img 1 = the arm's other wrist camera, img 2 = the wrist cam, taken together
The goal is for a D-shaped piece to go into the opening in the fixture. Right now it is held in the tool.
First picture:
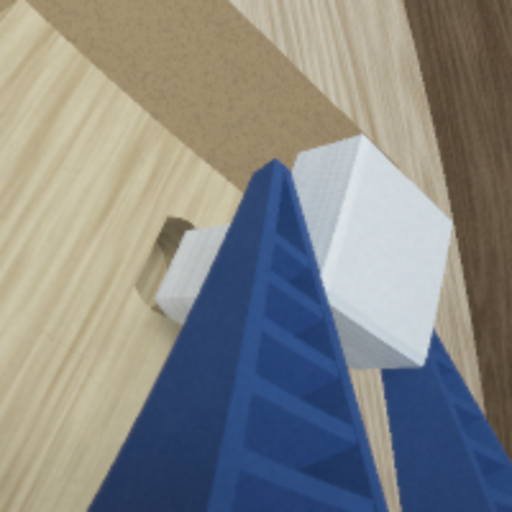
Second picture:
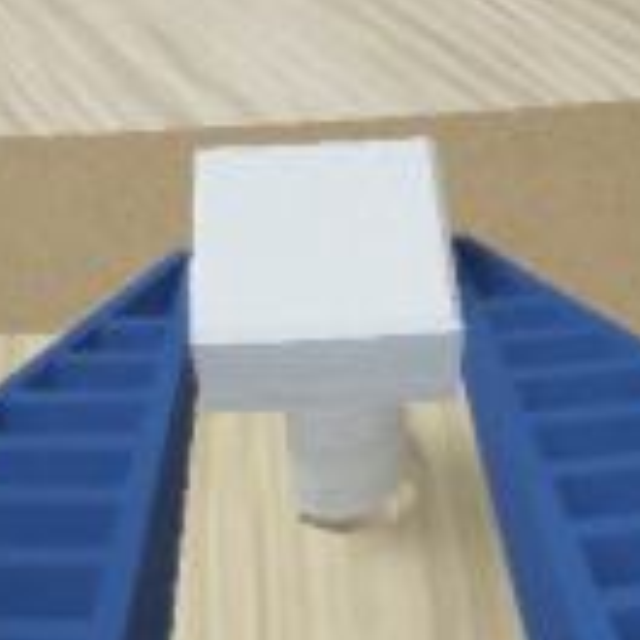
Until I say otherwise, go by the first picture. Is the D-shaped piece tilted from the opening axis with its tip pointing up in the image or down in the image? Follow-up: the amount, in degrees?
0 degrees
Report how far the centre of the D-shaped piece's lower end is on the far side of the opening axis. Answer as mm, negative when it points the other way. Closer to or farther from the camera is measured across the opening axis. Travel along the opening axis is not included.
-3.3
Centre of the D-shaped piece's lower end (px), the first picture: (190, 277)
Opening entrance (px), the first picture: (174, 266)
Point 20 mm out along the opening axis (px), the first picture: (245, 260)
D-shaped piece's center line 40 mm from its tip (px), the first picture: (369, 257)
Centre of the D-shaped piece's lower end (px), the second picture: (334, 457)
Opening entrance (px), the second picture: (345, 464)
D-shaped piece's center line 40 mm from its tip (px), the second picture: (322, 262)
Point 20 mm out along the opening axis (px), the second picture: (341, 384)
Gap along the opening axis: 8.7 mm
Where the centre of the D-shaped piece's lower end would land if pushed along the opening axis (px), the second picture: (336, 489)
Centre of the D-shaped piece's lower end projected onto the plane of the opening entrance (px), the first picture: (162, 279)
